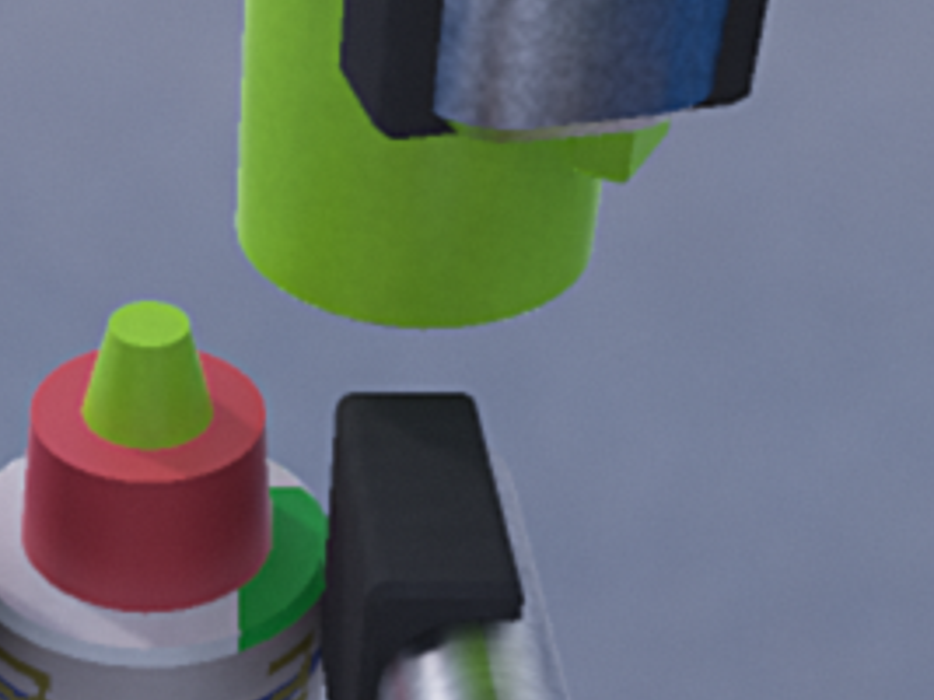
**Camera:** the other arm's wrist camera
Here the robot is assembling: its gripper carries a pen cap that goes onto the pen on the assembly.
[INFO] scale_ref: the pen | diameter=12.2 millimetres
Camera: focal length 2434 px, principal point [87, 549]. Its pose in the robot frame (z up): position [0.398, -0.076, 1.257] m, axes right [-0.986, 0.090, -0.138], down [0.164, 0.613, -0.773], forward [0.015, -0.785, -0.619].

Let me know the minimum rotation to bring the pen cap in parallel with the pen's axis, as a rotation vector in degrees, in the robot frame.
[0, 0, 0]

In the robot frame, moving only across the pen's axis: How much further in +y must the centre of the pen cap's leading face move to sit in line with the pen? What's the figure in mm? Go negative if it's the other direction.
4

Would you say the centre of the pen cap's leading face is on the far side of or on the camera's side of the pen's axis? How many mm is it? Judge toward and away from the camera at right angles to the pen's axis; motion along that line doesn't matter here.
far side, 6 mm

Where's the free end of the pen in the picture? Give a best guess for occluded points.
[149, 323]

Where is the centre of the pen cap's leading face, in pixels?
[412, 235]

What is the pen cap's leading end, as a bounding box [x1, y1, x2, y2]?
[238, 148, 591, 333]

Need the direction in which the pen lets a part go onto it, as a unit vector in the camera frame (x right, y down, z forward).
[0.00, 0.77, 0.63]

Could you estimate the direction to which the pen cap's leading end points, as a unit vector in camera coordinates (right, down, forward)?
[0.00, 0.78, 0.63]

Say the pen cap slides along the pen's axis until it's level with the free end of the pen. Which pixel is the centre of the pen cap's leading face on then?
[410, 265]

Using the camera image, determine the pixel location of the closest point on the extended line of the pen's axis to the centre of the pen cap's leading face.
[149, 292]
